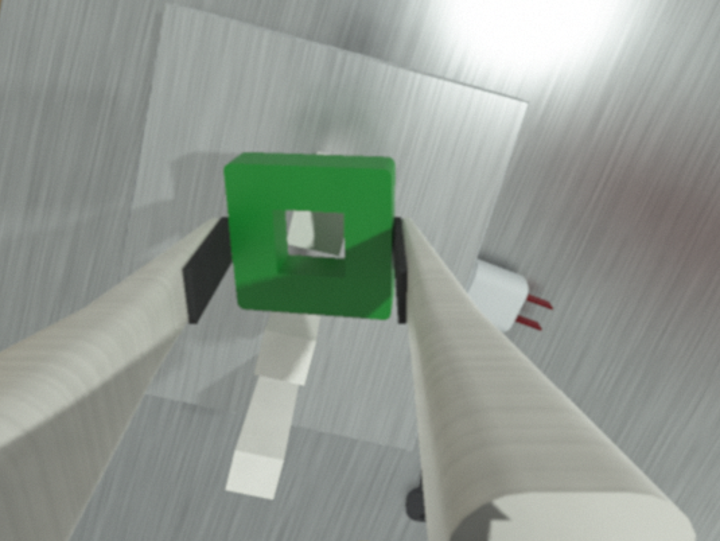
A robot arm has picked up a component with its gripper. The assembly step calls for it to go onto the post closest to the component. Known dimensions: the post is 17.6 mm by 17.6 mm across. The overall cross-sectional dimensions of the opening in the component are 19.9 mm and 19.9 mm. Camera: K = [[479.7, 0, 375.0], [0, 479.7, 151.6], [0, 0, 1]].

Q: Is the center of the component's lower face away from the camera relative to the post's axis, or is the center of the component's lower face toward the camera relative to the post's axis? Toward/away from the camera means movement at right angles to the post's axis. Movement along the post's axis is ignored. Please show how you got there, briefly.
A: Leading end at [318, 226], post at [319, 225]
Gap along the axis ≈ 7.6 mm
Pushed straight on, it lands at [321, 218]
Its miss has a component of 7.3 px toward the camera
Scale that way ≈ 2.97 px/mm
Offset = 7.3 / 2.97 = 2.5 mm
Final answer: toward

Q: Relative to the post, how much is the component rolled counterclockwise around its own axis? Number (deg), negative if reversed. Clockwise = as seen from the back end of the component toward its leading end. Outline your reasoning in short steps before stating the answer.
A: Across its leading end, its midline runs from [245, 223] to [395, 230]
Matched to the post, that would run from [246, 205] to [392, 249]
So it's rolled about 15° counterclockwise
Final answer: 15

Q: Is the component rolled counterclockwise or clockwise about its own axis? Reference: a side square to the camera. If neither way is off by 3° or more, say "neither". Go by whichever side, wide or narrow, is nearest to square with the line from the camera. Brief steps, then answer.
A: Across its leading end, its midline runs from [245, 223] to [395, 230]
Square to the camera, that would run from [250, 190] to [385, 262]
So it's rolled about 28° counterclockwise
Final answer: counterclockwise

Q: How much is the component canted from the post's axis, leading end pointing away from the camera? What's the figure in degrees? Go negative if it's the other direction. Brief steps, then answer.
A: Leading end at [318, 226]
10 mm back along its center line: [310, 242]
If it were straight, that would be at [315, 240]
The difference has a component of 3.8 px away from the camera
At about 3.32 px/mm, that's 3.8 / 3.32 = 1.1 mm
Its back end leans asin(1.1 / 10) = 6° that way, so its leading end points toward the camera
Final answer: -6

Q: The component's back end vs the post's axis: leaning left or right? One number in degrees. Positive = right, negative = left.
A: -7

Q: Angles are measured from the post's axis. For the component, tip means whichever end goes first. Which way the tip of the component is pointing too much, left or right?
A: It points too much to the right.
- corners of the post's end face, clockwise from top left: [298, 192], [352, 206], [339, 256], [285, 243]
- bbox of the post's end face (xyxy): [285, 192, 352, 256]
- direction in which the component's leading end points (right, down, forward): [0.13, -0.29, 0.95]
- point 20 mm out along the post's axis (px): [312, 251]
